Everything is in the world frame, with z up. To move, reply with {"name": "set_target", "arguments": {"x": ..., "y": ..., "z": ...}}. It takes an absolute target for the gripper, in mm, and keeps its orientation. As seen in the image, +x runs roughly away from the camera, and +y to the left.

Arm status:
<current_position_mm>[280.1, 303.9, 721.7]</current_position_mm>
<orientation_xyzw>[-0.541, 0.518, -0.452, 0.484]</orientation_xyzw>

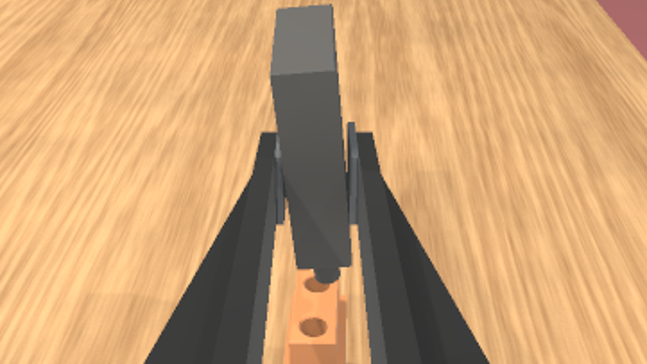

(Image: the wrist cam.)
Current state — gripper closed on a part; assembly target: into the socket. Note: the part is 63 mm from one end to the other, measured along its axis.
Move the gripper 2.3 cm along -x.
{"name": "set_target", "arguments": {"x": 257.1, "y": 303.9, "z": 721.7}}
